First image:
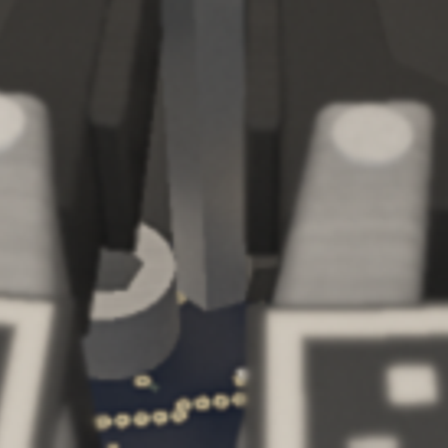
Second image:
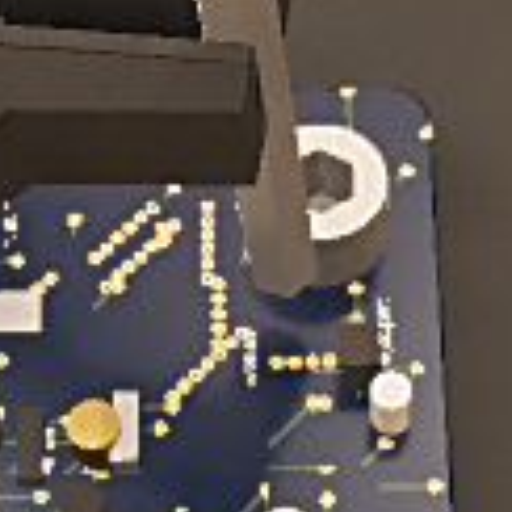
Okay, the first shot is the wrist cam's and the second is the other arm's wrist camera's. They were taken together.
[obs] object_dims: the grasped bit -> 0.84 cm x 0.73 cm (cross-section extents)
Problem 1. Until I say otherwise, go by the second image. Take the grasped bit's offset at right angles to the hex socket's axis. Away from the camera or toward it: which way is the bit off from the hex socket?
toward

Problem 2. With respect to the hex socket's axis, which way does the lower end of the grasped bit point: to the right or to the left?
right

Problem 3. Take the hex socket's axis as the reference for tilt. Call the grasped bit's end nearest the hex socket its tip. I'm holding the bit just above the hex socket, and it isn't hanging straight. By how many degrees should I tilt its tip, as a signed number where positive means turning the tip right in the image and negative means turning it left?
-3°

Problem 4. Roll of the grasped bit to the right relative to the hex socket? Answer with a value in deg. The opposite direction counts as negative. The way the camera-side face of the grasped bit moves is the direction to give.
11

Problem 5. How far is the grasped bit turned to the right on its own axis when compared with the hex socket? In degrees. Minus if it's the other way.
11
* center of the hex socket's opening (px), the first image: (103, 266)
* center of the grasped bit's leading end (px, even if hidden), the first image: (214, 283)
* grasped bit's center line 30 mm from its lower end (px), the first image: (208, 81)
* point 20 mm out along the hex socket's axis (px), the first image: (86, 133)
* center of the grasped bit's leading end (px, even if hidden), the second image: (283, 268)
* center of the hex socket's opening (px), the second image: (319, 181)
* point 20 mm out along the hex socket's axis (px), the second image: (315, 83)
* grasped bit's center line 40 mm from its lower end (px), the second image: (248, 68)
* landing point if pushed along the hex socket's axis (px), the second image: (283, 269)
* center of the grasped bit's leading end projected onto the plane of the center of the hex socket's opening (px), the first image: (214, 285)

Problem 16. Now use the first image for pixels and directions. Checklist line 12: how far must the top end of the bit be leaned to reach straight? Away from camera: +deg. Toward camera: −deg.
3°

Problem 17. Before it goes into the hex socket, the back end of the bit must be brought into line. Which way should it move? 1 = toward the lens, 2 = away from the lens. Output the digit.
2
